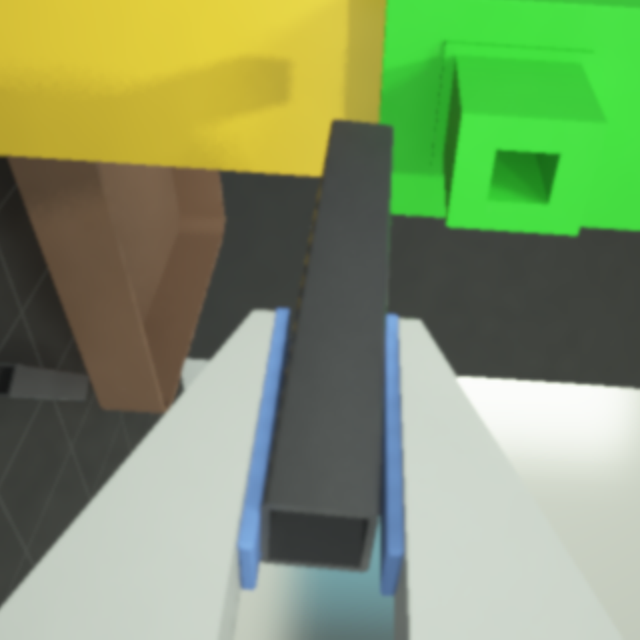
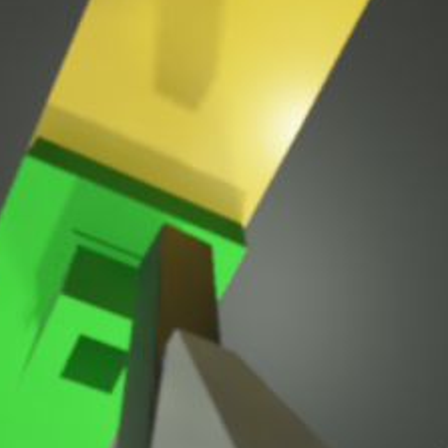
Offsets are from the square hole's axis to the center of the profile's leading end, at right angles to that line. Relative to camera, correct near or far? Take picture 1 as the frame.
Far
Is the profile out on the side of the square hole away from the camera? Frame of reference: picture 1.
No
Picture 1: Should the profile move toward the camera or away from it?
away
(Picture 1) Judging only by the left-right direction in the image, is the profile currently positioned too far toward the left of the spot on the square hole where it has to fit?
Yes
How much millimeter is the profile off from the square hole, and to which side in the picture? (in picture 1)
26 mm to the left
